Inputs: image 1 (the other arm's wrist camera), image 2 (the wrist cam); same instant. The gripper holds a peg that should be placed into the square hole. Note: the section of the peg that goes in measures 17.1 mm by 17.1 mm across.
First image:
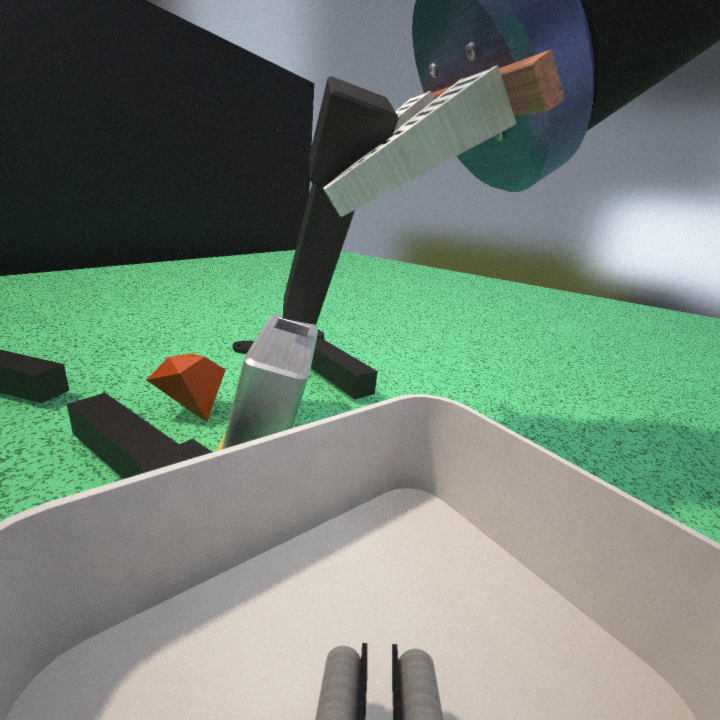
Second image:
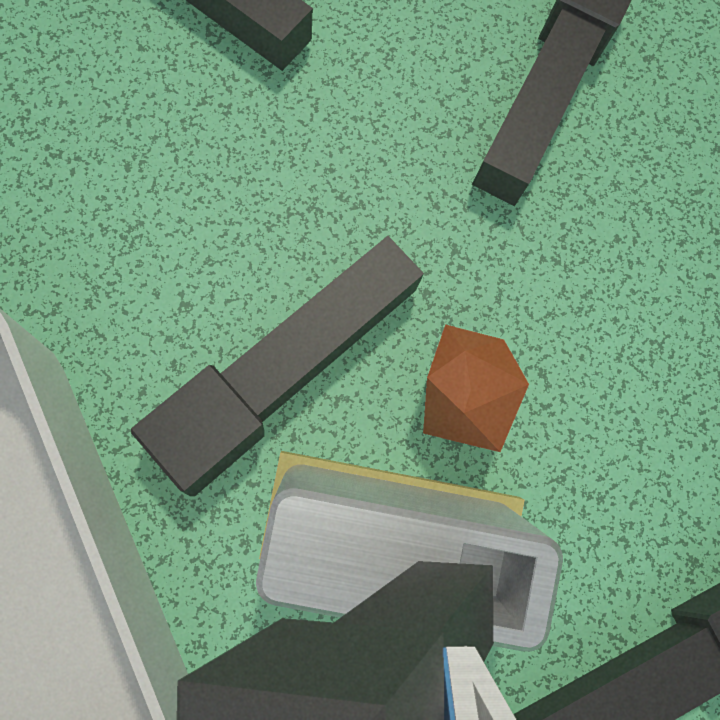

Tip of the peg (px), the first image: (299, 311)
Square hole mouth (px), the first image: (292, 327)
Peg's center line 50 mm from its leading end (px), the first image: (325, 223)
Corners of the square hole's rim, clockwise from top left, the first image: (279, 317), (309, 327), (306, 337), (273, 327)
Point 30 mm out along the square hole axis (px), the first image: (307, 275)
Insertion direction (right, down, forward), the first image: [-0.32, 0.88, 0.35]
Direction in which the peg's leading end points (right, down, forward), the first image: [-0.32, 0.68, 0.66]
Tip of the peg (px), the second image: (455, 601)
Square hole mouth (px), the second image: (493, 587)
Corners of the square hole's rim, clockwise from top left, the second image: (464, 544), (536, 557), (522, 631), (450, 617)
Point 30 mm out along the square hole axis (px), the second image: (525, 627)
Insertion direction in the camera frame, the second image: [-0.04, 0.02, 1.00]
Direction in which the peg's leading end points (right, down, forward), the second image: [0.31, 0.08, 0.95]
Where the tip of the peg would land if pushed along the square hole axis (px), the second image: (446, 585)
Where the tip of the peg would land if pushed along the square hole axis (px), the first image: (292, 334)
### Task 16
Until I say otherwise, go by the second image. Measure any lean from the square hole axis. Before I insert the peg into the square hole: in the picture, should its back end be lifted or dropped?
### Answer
Dropped
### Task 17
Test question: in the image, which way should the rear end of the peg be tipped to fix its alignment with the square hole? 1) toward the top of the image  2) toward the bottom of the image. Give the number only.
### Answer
2
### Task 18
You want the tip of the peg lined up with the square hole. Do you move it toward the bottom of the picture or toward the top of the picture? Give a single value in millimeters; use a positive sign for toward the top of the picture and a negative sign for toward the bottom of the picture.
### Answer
-1
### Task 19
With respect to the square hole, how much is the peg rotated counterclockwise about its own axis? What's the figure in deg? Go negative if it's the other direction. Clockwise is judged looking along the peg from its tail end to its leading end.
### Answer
12
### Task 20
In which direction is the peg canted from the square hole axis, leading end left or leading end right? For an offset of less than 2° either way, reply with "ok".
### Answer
Right
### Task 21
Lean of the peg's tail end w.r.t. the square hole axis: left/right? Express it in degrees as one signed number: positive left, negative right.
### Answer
20
